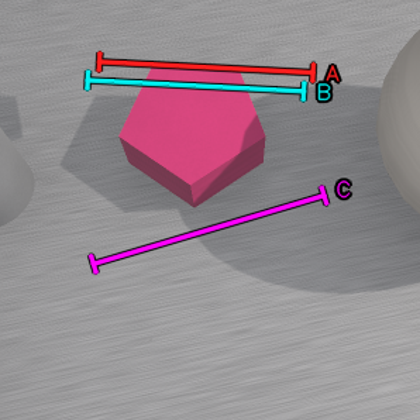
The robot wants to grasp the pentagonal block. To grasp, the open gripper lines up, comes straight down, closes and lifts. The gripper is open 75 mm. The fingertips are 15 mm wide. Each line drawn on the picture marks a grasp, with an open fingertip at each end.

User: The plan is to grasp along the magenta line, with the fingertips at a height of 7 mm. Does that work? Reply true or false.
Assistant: false
